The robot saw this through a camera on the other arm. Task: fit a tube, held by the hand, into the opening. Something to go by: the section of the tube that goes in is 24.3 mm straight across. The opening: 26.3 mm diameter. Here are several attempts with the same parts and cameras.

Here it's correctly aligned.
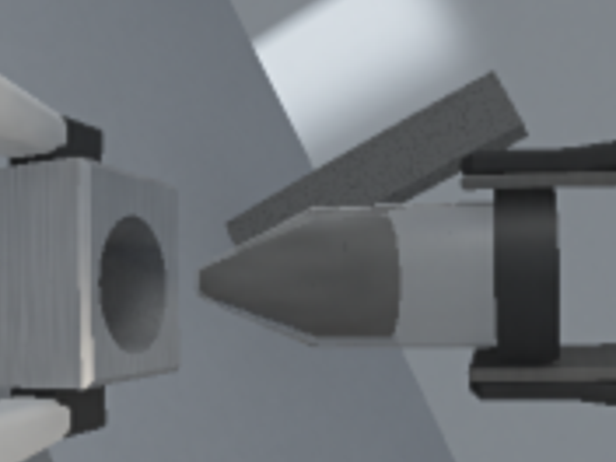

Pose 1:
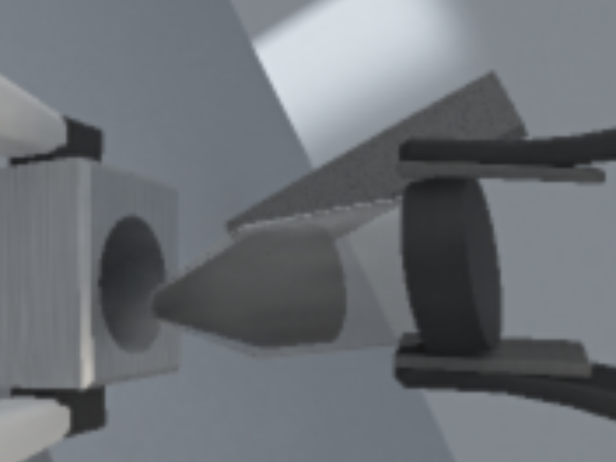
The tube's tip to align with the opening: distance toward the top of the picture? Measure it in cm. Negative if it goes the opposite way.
0.4
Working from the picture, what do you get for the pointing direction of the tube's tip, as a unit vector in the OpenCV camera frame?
[-0.93, 0.11, 0.34]

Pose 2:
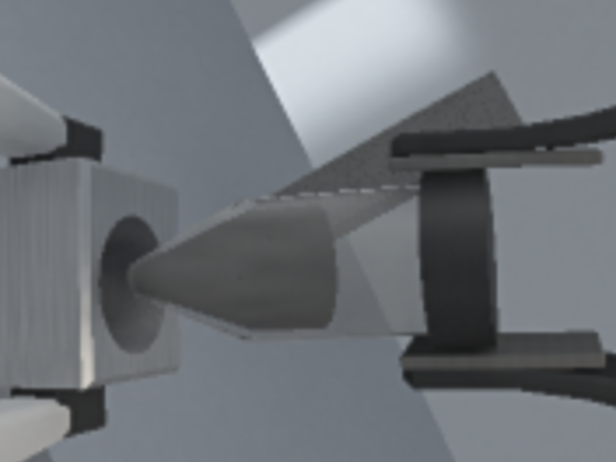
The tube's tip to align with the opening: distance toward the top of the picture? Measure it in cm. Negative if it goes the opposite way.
-0.1
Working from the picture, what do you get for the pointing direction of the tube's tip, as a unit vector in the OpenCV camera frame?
[-0.97, 0.04, 0.22]

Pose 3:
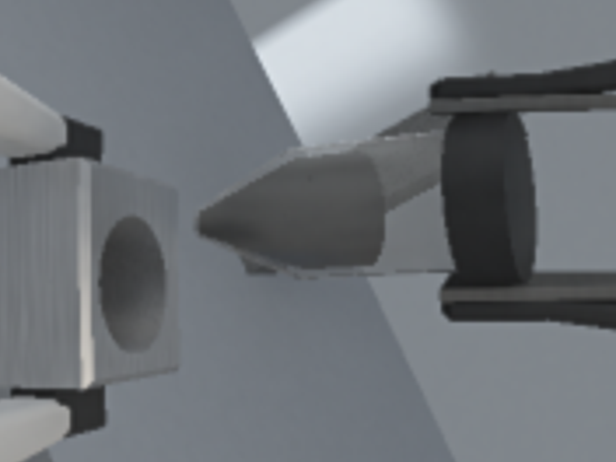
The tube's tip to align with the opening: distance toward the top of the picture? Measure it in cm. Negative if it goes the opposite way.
-1.1
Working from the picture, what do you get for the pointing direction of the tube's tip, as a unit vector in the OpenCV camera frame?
[-0.92, 0.02, 0.39]

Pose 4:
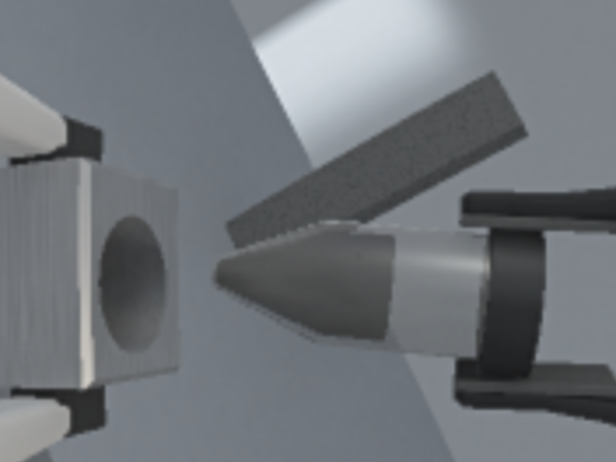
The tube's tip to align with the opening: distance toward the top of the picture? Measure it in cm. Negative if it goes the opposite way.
-0.2
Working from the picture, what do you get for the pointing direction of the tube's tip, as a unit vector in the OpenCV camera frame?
[-0.99, -0.10, 0.10]

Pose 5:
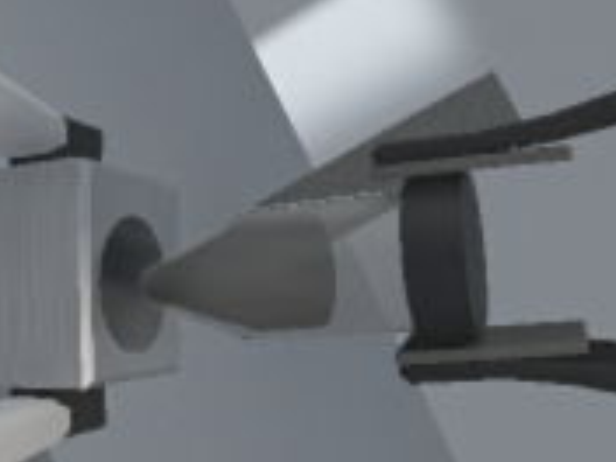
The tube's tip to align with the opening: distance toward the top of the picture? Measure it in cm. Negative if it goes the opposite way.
0.0
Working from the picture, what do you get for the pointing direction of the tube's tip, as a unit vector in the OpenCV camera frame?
[-0.96, 0.07, 0.28]

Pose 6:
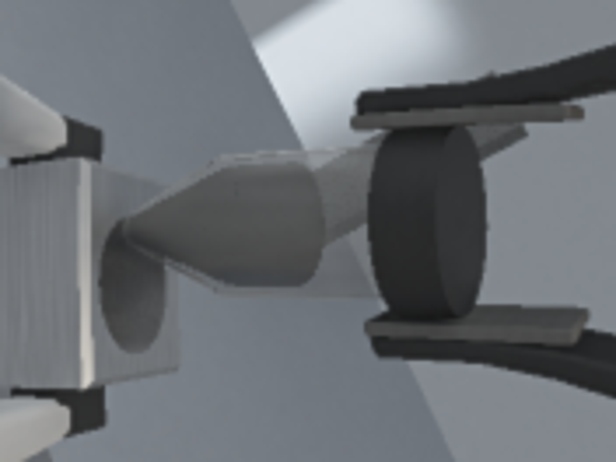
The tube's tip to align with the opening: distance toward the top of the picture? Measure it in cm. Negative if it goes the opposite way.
-1.0
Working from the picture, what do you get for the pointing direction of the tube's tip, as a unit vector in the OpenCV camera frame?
[-0.92, -0.03, 0.40]

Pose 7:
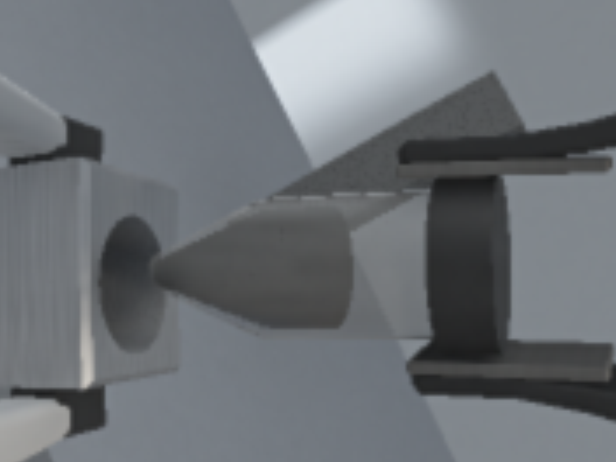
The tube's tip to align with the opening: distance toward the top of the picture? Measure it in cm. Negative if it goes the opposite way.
-0.2
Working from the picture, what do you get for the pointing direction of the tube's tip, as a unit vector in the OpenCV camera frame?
[-0.96, 0.00, 0.29]
